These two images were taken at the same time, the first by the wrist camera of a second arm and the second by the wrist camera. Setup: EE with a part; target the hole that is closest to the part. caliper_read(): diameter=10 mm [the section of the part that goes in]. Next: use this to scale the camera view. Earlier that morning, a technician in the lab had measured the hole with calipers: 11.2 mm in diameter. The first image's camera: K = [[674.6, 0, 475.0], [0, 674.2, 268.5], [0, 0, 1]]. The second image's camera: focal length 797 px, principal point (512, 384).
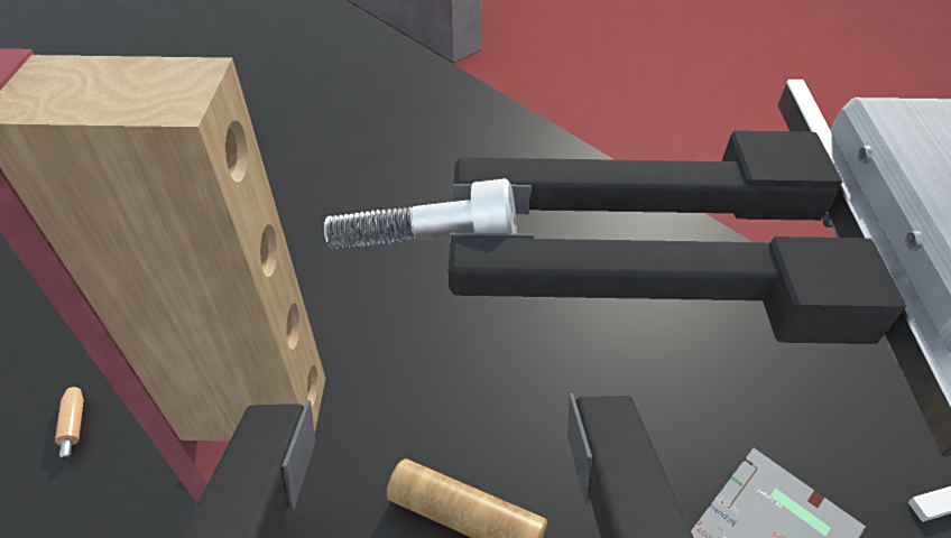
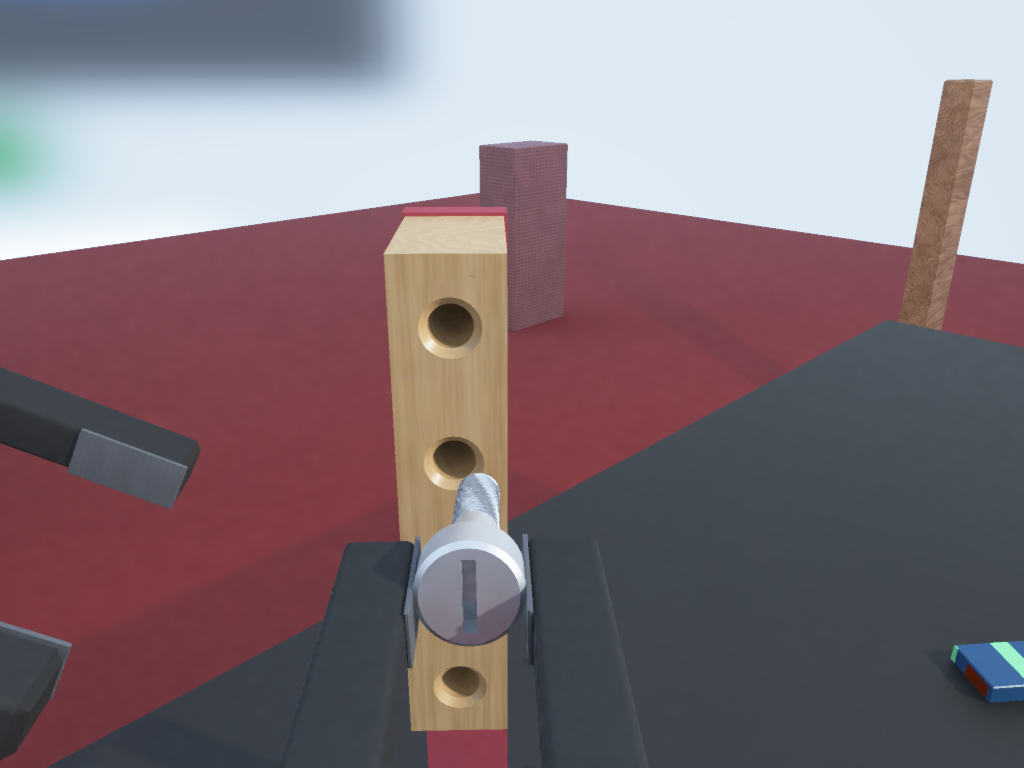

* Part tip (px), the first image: (330, 232)
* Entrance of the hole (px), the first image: (269, 250)
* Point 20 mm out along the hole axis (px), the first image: (338, 251)
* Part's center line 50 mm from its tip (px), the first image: (499, 213)
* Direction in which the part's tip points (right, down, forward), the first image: [-0.98, 0.10, 0.16]
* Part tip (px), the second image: (478, 492)
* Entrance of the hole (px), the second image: (454, 463)
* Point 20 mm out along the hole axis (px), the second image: (450, 504)
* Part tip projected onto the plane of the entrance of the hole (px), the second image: (479, 459)
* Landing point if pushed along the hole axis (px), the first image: (273, 232)
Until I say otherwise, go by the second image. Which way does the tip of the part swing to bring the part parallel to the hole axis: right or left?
Left
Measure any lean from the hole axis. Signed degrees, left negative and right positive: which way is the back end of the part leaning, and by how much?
-2°
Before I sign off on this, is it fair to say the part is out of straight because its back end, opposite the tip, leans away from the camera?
No
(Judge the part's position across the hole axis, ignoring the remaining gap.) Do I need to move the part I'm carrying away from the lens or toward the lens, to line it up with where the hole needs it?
I need to move it away from the lens.
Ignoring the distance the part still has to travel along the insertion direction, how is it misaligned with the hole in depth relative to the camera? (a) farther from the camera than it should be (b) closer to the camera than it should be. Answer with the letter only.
b
